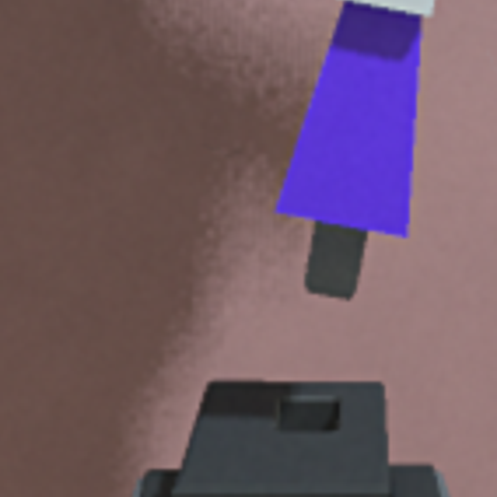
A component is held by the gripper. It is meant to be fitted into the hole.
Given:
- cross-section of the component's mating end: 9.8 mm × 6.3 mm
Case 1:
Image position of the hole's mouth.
x=307, y=412
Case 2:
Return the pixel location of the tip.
x=330, y=286
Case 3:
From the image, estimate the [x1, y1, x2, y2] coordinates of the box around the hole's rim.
[274, 396, 339, 430]
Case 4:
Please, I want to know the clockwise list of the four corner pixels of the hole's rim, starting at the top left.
x=279, y=396, x=339, y=396, x=338, y=430, x=274, y=429
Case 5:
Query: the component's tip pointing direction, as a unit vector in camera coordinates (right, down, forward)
[-0.19, 0.93, 0.31]
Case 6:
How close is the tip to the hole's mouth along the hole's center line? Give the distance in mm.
17 mm
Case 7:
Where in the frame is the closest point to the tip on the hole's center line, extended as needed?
x=307, y=286
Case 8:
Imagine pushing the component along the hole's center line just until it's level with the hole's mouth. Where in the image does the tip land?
x=330, y=413
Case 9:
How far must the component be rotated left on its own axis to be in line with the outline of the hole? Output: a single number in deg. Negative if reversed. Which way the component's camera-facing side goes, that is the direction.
-2.4
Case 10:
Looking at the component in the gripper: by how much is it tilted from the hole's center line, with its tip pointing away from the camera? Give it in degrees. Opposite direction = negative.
1.2
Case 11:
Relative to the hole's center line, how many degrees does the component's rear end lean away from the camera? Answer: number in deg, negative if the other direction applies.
-1.2
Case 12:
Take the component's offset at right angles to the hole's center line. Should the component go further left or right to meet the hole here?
left
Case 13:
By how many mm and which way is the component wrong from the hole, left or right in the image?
3 mm right
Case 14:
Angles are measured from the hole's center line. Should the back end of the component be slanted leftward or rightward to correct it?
It should be slanted leftward.
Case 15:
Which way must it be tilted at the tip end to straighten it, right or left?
right
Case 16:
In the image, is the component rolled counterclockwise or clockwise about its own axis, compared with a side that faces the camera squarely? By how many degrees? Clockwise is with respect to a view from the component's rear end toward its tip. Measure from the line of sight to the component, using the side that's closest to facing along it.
Clockwise, 0.4°
